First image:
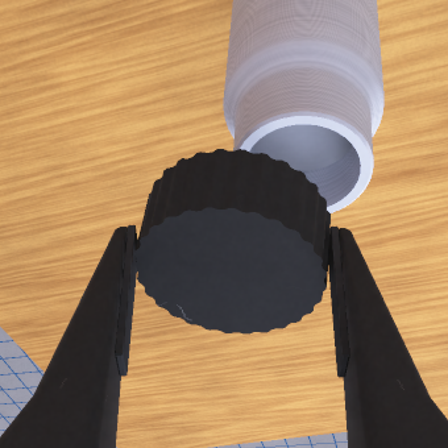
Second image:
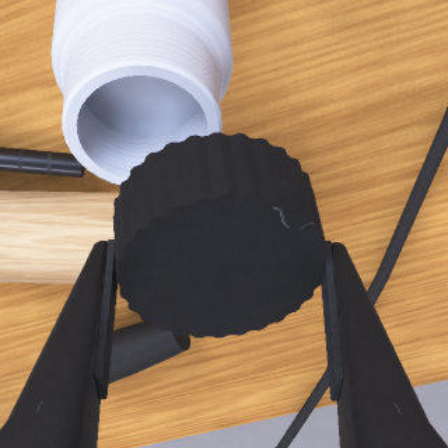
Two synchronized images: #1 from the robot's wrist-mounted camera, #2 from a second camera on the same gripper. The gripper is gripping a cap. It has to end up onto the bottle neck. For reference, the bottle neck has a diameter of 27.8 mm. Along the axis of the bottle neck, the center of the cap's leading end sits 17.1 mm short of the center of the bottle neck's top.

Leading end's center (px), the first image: (238, 220)
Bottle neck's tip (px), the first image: (302, 170)
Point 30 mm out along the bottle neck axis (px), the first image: (301, 289)
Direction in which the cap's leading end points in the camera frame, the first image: [0.11, -0.82, 0.56]
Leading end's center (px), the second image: (214, 212)
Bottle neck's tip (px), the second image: (142, 131)
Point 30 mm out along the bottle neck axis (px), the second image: (142, 260)
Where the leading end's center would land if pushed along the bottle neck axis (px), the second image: (210, 143)
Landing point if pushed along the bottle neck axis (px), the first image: (243, 155)
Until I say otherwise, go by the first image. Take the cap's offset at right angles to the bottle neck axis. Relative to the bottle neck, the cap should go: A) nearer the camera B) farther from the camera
B
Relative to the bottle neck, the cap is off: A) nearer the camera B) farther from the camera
A
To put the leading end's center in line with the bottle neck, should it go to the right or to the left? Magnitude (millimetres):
Right, 11.7 mm
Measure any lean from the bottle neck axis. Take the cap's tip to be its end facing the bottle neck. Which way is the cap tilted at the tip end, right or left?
Right
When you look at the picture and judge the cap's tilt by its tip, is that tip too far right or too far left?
The tip is too far right.
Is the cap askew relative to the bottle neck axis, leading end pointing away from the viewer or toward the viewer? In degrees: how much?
0 deg
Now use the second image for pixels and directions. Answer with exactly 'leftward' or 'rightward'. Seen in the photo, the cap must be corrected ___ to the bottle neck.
leftward
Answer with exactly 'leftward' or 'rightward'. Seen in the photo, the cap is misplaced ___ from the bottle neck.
rightward
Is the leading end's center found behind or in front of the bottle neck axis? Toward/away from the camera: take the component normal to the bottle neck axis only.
Behind
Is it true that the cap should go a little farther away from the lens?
No
